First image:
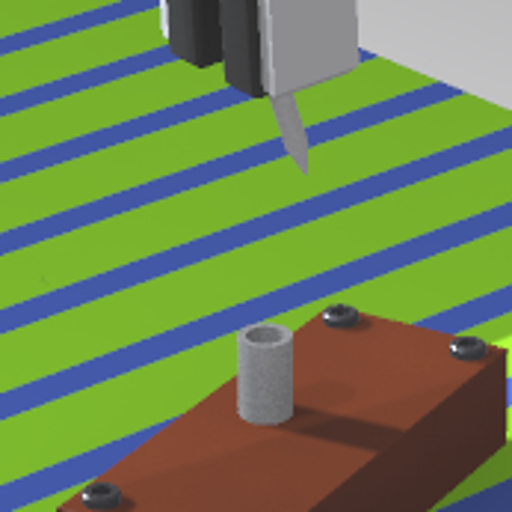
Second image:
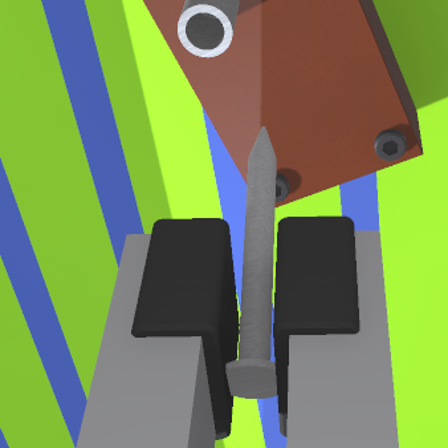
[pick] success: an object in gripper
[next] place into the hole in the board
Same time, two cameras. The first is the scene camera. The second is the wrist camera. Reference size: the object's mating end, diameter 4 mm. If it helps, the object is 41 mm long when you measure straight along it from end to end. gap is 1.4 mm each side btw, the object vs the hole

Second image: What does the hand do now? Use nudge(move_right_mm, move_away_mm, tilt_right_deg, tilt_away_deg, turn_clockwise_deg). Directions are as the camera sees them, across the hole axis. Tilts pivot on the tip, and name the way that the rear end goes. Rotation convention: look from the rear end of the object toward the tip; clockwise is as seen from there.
nudge(-12.1, 3.3, -5, -18, 0)
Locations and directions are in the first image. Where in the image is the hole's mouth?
(264, 335)
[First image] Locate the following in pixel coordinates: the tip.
(306, 174)
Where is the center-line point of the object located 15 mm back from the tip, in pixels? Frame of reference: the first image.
(283, 102)
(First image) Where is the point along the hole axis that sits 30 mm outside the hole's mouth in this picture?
(262, 177)
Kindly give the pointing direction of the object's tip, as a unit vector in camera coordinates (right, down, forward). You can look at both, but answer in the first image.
[0.26, 0.75, 0.60]
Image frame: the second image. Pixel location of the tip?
(263, 127)
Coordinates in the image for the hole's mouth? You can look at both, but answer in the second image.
(204, 31)
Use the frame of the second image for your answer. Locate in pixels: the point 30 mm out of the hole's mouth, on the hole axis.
(183, 113)
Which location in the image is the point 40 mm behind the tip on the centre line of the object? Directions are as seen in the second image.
(253, 372)
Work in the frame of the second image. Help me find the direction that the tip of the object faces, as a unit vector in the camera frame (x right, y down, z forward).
[0.00, -0.85, 0.53]
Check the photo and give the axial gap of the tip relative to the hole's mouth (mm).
35.0 mm
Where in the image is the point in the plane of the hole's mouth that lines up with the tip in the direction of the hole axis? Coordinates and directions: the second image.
(275, 30)
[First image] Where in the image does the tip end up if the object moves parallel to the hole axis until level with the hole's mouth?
(307, 360)
